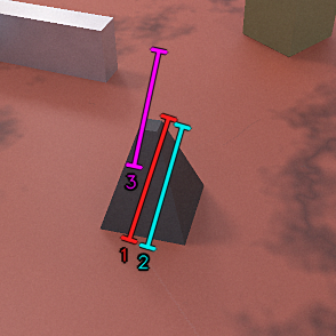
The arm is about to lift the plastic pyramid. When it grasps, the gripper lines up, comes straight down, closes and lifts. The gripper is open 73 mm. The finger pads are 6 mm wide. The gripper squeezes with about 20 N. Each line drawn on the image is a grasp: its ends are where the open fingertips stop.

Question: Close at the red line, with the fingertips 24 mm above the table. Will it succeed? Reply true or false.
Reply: true
